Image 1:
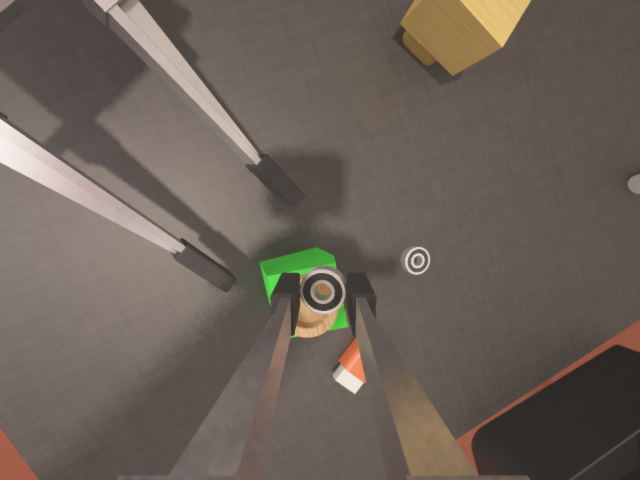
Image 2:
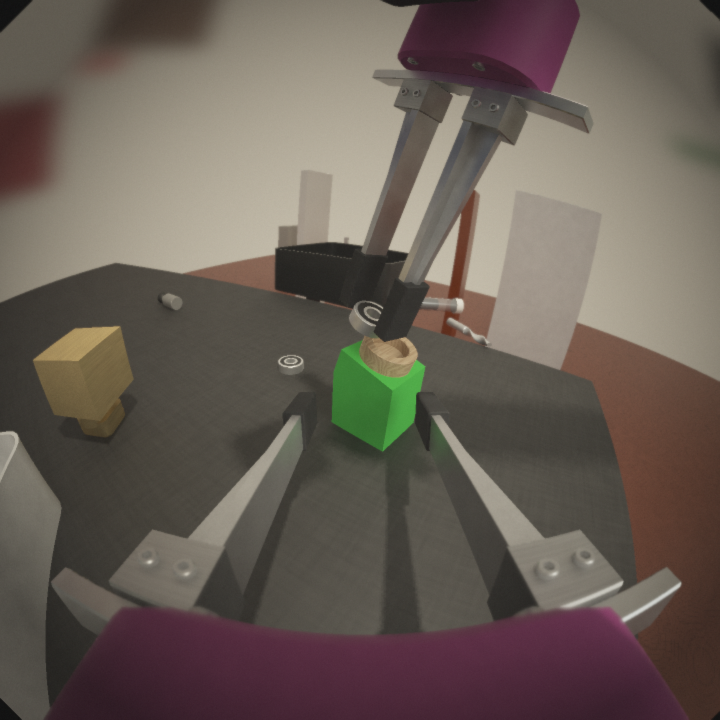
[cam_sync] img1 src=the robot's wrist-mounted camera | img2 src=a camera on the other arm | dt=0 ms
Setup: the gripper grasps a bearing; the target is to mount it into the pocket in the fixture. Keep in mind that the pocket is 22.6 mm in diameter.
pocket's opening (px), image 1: [307, 309]
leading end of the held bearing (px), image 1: [324, 287]
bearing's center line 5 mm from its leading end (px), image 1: [323, 290]
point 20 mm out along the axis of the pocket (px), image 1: [305, 325]
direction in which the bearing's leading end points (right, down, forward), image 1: [0.14, -0.19, 0.97]
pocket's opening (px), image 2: [391, 344]
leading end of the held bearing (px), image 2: [368, 323]
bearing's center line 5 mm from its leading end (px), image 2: [371, 317]
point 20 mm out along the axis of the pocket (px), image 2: [404, 316]
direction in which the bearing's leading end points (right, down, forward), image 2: [-0.40, 0.64, 0.65]
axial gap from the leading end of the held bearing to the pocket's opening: 11 mm
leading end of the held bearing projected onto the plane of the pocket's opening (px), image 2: [362, 339]
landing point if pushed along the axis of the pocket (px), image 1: [324, 280]
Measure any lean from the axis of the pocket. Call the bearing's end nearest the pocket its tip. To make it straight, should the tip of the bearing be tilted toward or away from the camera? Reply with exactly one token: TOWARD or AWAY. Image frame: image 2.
TOWARD
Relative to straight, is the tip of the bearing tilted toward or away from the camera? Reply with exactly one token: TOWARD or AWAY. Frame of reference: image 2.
AWAY
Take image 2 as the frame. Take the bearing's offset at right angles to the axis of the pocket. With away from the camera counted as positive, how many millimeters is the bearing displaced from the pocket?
-7 mm
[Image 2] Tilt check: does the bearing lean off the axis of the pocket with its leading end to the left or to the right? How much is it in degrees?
left, 7°
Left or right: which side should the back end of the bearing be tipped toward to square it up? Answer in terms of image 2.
Left
